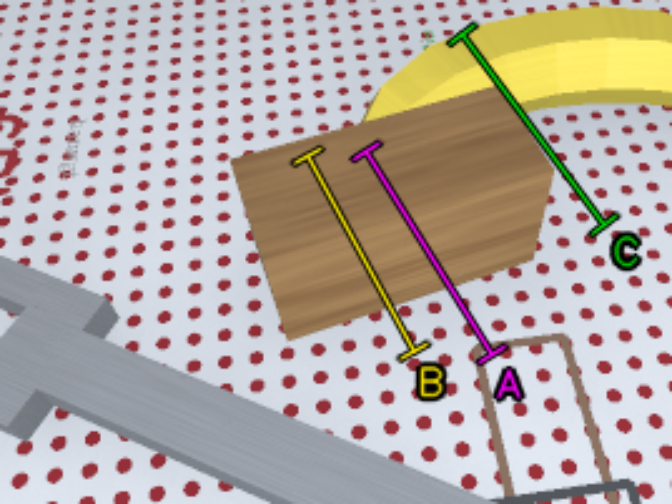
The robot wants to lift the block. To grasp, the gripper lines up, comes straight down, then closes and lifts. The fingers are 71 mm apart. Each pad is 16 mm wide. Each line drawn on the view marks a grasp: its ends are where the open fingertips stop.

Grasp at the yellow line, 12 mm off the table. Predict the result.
It's held firmly, and lifts cleanly.
